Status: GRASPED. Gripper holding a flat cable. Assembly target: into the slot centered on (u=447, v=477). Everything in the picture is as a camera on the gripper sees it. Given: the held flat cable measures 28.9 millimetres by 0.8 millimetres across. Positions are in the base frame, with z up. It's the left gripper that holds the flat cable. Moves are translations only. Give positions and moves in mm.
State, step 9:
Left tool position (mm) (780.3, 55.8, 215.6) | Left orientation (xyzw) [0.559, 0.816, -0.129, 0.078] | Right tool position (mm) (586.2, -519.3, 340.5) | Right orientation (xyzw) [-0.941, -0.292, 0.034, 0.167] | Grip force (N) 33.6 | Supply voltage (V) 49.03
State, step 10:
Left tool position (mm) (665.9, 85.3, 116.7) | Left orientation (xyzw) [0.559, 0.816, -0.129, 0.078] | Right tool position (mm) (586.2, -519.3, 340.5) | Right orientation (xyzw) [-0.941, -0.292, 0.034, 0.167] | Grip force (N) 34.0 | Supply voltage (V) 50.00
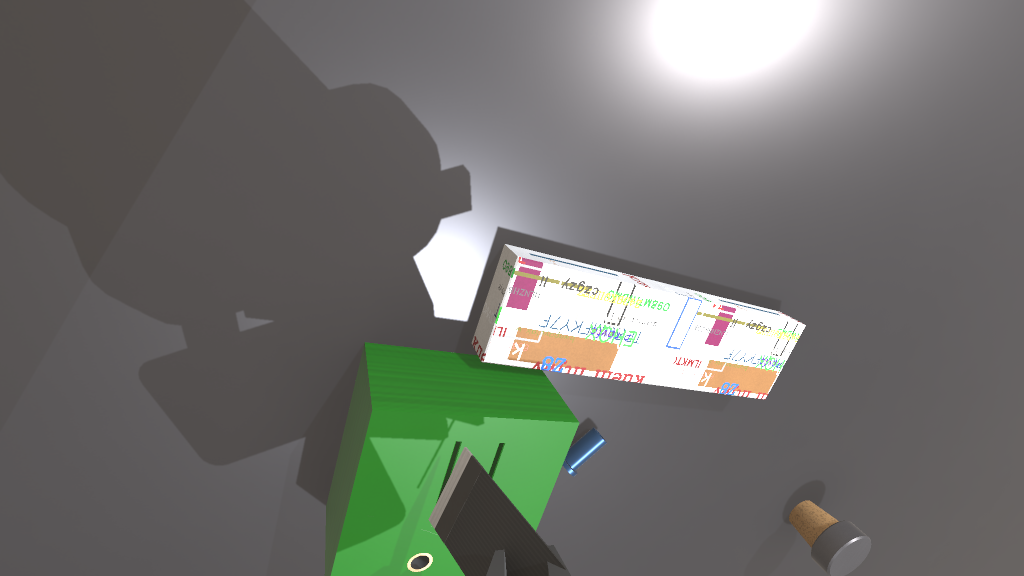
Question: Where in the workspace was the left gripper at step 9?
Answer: (780.3, 55.8, 215.6)

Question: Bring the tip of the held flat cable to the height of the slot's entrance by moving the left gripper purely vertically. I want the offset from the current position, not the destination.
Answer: (0.0, 0.0, -9.8)

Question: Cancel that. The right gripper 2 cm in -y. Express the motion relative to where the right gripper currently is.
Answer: (0.0, -20.0, 0.0)
